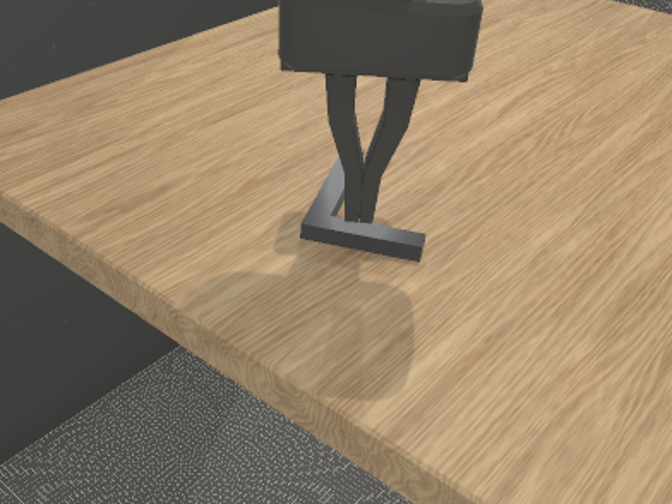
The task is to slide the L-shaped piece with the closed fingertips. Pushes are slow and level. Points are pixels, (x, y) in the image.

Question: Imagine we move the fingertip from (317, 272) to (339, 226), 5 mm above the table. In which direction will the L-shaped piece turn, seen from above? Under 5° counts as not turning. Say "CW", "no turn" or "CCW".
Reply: no turn
